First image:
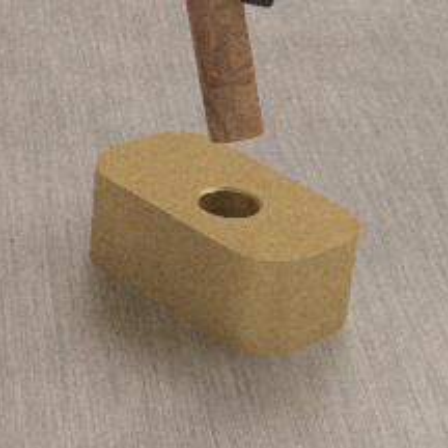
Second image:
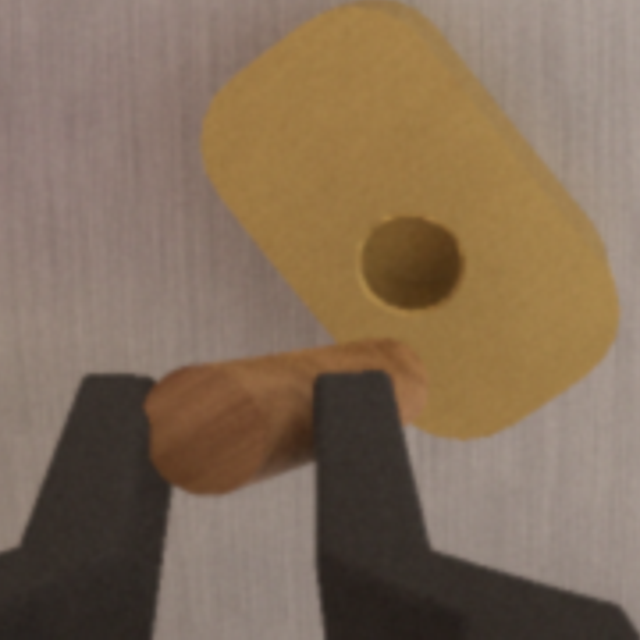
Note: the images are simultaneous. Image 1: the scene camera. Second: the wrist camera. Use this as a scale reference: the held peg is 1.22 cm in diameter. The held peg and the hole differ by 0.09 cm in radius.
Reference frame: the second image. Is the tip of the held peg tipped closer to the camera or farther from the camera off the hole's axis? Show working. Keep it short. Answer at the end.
Tip at (381, 384)
30 mm back along its center line: (278, 412)
If it were straight, that would be at (346, 493)
The difference has a component of 48.1 px closer to the camera
At about 8.5 px/mm, that's 48.1 / 8.5 = 5.7 mm
Its tail end leans asin(5.7 / 30) = 11° that way, so its tip points farther from the camera
Final answer: farther

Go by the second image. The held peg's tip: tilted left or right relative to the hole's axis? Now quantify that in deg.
right, 17°

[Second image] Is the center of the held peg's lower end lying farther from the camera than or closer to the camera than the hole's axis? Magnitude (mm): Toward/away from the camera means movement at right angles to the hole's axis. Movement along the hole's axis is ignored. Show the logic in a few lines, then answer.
The second image: tip at (381, 384), hole at (409, 265)
The first image: tip at (237, 136), hole at (229, 202)
Let g be the gap along the axis, d the offset away from the second image's camera, and s the offset to the right in the second image
s ≈ 1.3 mm
In the second image it looks 15.6 mm out along the axis: 0.3 g + 0.95 d - 0.01 s = 15.6
In the first image it looks 14.5 mm out along the axis: 0.89 g - 0.45 d - 0.05 s = 14.5
Solving: g = 21.3 mm, d = 9.7 mm
Final answer: farther, 9.7 mm
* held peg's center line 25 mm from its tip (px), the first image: (217, 21)
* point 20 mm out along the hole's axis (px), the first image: (238, 122)
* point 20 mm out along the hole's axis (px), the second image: (395, 310)
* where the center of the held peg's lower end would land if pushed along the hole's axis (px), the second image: (399, 329)
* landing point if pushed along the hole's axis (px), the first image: (227, 222)

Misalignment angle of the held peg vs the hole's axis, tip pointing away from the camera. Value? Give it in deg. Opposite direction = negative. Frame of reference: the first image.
-13
